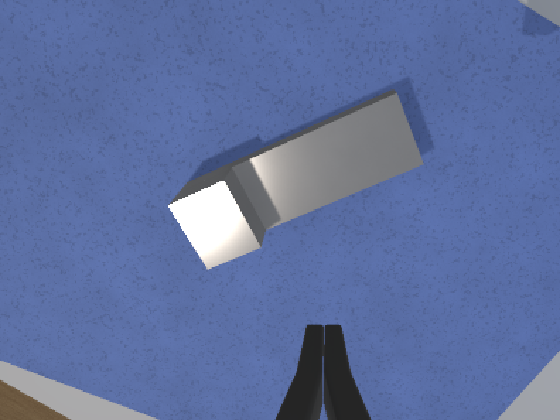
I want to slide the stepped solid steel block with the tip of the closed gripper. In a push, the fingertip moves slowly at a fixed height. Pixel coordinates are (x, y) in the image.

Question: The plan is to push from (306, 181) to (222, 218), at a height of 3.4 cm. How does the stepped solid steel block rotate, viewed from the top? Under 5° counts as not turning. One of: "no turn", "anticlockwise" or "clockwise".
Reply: no turn

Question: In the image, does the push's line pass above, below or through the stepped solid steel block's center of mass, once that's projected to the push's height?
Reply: Through it

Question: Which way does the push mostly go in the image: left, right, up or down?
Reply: left
